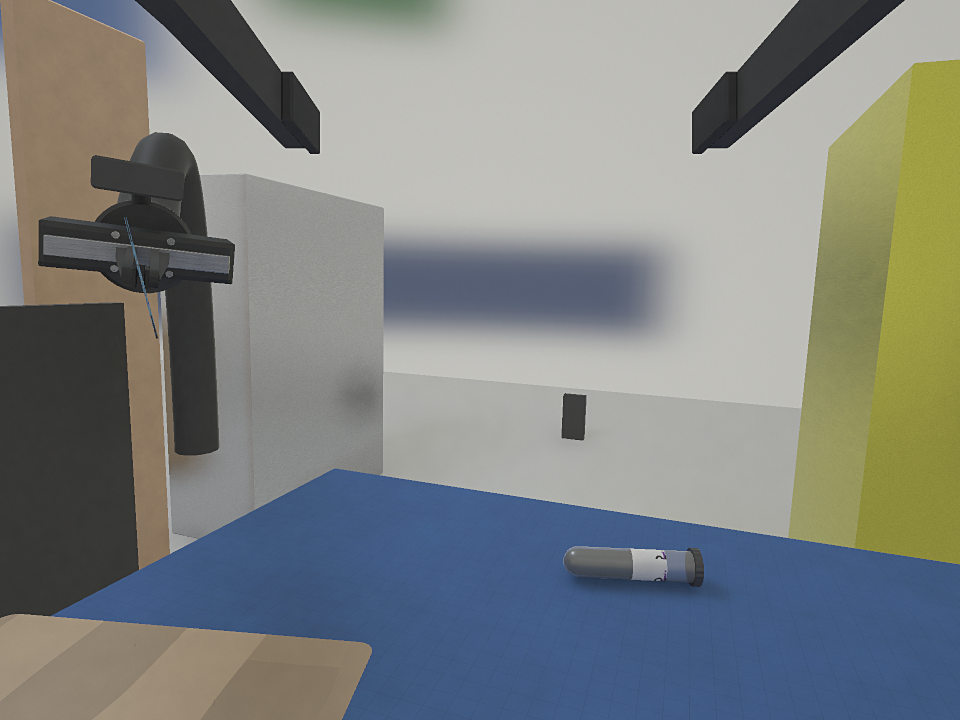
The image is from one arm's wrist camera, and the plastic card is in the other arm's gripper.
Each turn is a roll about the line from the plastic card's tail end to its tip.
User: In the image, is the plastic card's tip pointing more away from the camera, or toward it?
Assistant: toward
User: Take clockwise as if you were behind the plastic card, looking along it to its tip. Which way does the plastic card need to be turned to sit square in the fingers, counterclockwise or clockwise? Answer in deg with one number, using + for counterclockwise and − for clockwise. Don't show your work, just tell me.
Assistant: 15
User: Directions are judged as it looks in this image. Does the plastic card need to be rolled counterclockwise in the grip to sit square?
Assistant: no
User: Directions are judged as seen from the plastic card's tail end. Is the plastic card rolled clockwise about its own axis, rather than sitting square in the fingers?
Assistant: yes
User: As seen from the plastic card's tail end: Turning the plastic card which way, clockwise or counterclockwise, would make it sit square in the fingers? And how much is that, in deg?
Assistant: 15° counterclockwise
